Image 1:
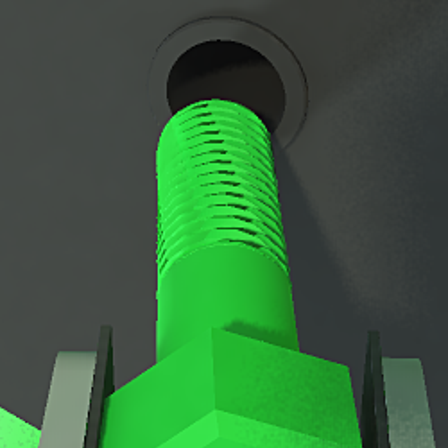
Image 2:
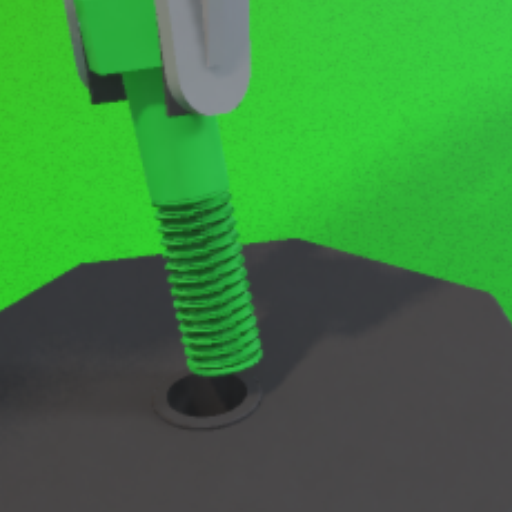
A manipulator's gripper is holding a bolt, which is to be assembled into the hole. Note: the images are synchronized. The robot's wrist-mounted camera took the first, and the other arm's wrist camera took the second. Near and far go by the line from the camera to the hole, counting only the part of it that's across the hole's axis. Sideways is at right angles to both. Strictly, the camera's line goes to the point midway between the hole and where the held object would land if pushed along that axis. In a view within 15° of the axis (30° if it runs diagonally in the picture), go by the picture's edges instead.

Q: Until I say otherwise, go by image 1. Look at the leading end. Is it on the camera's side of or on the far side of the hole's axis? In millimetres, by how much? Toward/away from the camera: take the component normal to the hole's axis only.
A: Far side, 5.0 mm

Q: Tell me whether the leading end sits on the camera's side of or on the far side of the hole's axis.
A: Far side

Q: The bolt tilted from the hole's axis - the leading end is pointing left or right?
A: Left

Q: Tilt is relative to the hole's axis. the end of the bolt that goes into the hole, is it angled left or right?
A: left
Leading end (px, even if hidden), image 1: [214, 148]
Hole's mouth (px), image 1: [225, 96]
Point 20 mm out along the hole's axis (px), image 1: [194, 162]
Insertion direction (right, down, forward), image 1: [0.19, -0.45, 0.87]
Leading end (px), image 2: [226, 362]
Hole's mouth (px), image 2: [206, 393]
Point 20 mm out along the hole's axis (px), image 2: [197, 309]
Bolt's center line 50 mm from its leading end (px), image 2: [173, 114]
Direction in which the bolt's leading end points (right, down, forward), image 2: [0.15, 0.88, 0.44]
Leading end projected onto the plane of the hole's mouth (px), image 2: [228, 384]
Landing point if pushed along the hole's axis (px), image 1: [223, 130]
